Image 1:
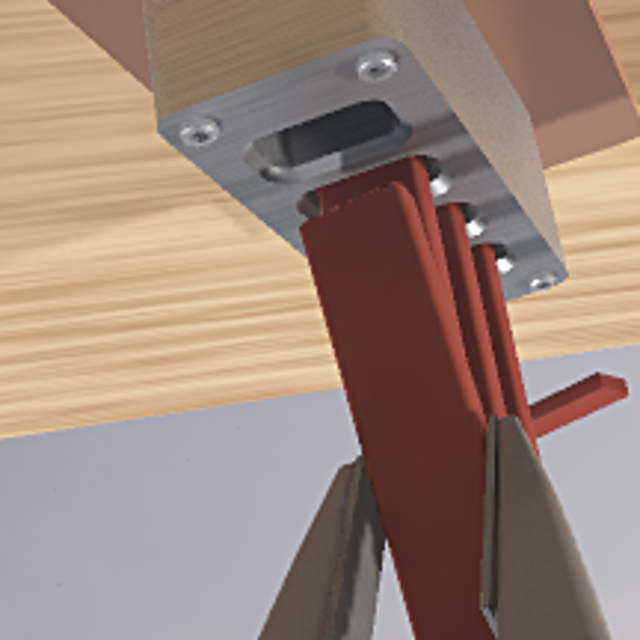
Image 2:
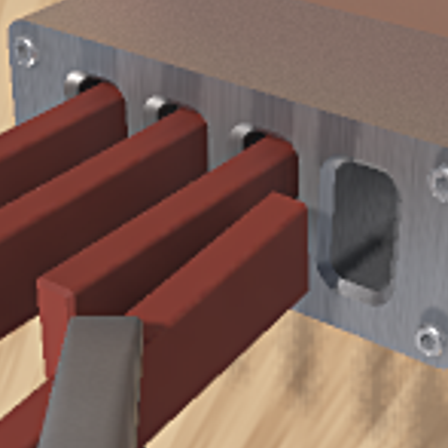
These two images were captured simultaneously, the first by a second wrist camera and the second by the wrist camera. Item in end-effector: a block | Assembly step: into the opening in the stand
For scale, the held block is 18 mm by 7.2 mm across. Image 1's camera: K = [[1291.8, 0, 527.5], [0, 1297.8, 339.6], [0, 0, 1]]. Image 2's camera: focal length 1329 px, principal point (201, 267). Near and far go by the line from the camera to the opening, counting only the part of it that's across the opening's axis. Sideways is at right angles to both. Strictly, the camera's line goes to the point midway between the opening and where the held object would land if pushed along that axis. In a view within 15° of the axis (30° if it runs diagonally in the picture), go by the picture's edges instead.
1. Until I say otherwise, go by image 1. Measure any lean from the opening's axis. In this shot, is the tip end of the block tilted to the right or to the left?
It's tilted to the left.
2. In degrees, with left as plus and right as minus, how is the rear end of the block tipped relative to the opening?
-6°
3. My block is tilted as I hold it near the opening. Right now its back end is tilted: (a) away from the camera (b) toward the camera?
b
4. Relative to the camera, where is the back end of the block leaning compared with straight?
Toward the camera
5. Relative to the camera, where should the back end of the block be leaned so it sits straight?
Away from the camera
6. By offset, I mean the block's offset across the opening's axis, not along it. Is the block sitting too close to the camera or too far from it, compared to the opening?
Too far
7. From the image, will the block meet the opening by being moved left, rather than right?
Yes
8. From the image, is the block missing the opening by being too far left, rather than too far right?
No
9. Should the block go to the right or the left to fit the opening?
It should go to the left.
